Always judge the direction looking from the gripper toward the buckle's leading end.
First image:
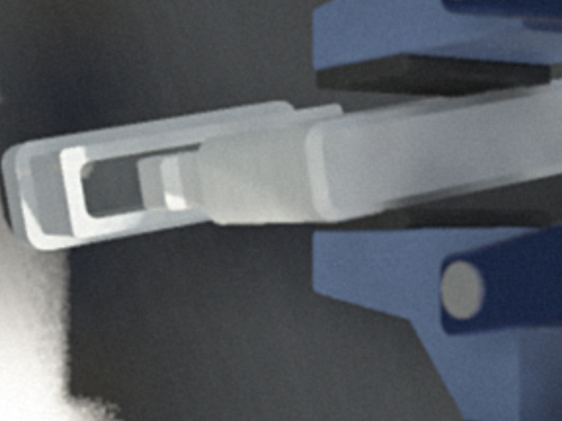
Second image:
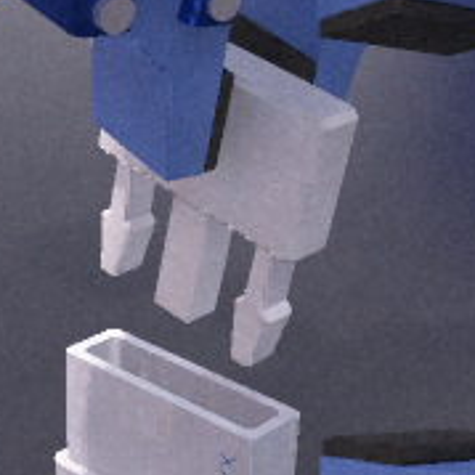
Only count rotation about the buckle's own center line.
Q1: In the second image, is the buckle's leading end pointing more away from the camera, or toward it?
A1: away
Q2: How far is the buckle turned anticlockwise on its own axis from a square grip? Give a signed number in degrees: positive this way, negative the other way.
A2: 10
